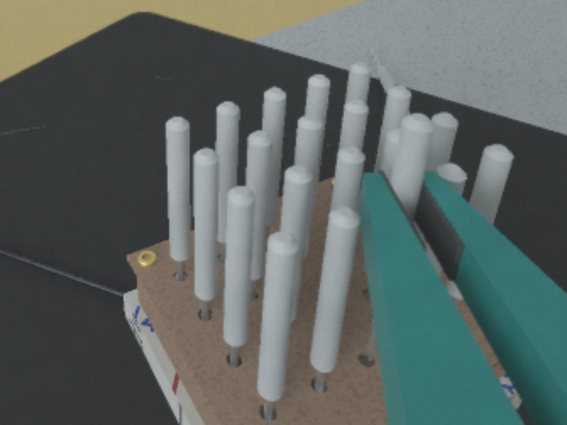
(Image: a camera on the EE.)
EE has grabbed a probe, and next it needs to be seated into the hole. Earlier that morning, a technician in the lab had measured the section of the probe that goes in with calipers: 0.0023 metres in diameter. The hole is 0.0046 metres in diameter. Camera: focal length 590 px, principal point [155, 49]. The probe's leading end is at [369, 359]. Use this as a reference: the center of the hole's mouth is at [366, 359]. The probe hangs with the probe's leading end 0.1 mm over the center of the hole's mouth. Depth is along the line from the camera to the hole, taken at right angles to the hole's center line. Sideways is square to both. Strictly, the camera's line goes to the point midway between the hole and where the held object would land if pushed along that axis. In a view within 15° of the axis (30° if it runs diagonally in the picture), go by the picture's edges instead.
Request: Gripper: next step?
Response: It's lined up and straight, so guide it straight in.
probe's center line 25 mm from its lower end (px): [381, 299]
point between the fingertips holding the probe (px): [393, 185]
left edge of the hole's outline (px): [358, 356]
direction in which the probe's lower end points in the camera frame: [0.03, 0.89, 0.46]
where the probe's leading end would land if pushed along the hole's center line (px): [369, 360]
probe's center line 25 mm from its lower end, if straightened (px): [381, 299]
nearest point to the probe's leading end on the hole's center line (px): [366, 359]
